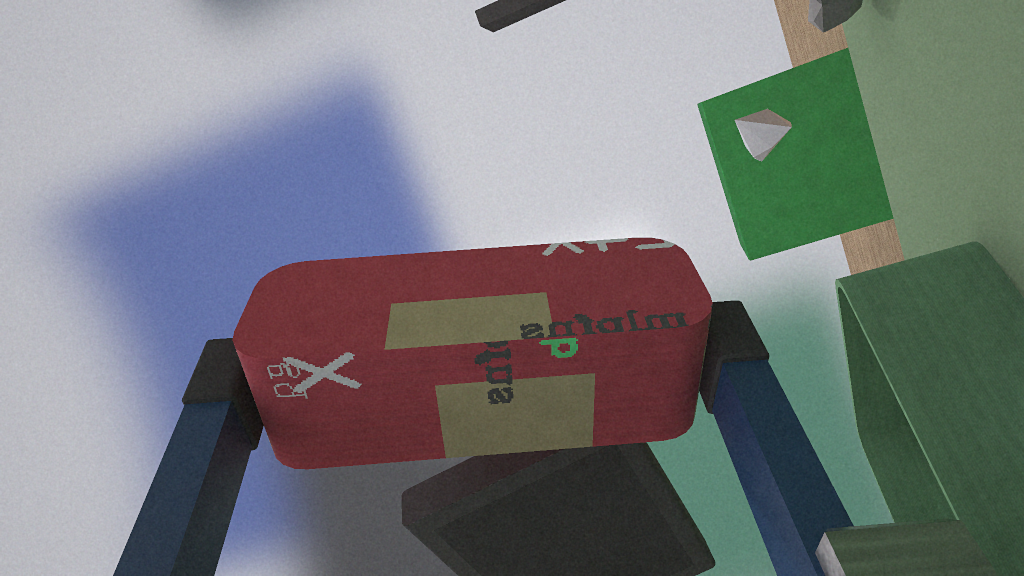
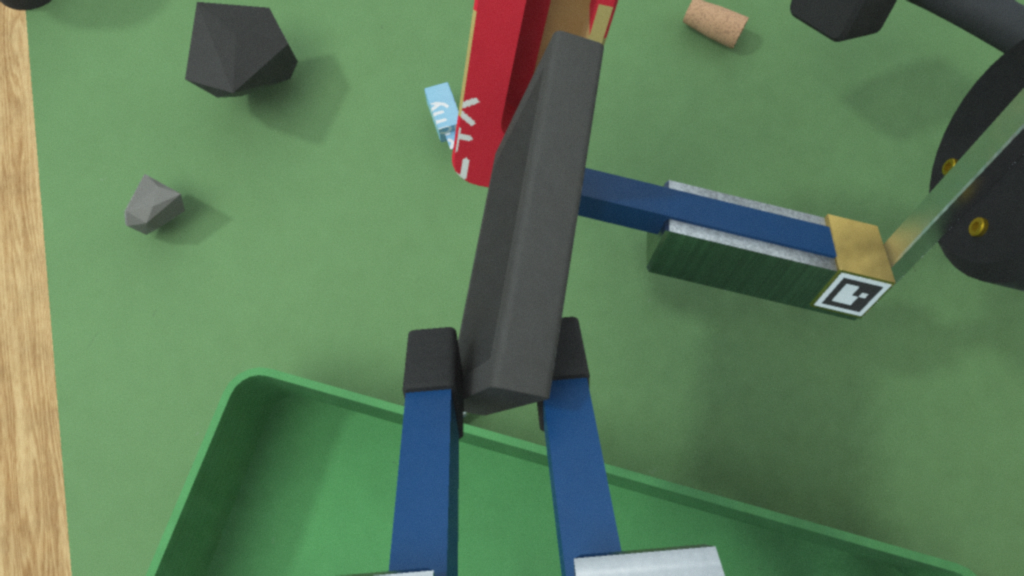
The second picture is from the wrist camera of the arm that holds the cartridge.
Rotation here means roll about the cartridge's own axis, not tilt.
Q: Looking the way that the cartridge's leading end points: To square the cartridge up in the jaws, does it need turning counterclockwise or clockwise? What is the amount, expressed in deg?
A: Counterclockwise, 15 deg
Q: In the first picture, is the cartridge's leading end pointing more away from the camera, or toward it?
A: Toward
